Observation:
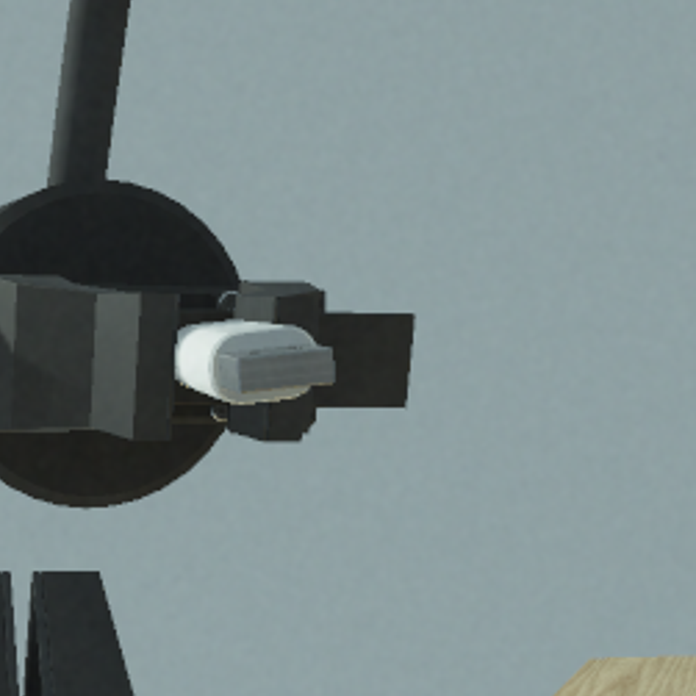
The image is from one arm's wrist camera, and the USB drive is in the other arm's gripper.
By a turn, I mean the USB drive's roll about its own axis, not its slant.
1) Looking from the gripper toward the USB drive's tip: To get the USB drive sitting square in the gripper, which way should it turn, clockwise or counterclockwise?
Counterclockwise
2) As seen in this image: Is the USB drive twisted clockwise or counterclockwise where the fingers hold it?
Counterclockwise
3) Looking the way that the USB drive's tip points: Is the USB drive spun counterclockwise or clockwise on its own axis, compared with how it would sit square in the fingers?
Clockwise
